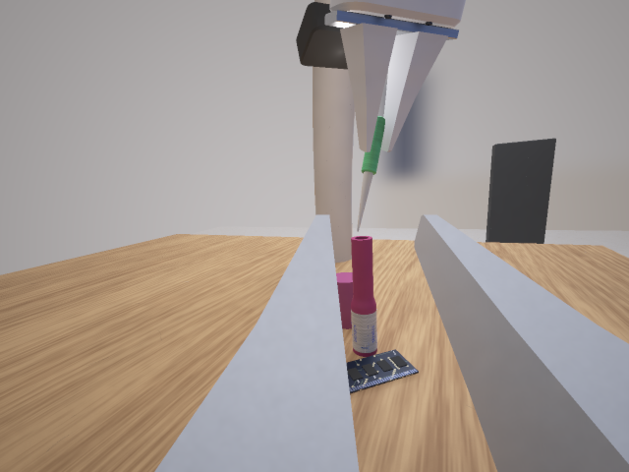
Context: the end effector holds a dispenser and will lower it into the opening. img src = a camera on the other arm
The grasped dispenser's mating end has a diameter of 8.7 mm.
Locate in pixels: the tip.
[357, 231]

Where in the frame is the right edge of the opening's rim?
[368, 237]

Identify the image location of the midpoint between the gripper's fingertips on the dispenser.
[375, 150]

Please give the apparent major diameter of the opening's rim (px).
14

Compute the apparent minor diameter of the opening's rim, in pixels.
3

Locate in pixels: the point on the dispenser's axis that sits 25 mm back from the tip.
[362, 203]

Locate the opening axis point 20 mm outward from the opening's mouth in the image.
[360, 215]

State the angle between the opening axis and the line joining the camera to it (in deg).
77.9

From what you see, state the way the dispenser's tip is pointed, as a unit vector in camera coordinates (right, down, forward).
[-0.19, 0.98, -0.03]

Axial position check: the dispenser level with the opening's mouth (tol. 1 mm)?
No

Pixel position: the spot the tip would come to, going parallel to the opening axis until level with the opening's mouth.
[357, 238]

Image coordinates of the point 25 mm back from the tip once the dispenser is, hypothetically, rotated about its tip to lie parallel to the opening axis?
[356, 202]

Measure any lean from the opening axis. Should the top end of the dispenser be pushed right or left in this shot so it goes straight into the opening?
Left.

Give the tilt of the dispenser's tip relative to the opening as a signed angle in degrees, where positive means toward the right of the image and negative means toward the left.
-12.2°

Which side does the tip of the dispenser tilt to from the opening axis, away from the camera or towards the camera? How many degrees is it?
16.5° towards

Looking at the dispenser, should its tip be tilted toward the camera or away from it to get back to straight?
away

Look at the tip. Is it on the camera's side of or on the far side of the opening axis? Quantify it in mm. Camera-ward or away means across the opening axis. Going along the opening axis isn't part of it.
Unclear from this view: probably between 15 mm to the camera's side and 3 mm to the far side. A closer look or another angle would help.
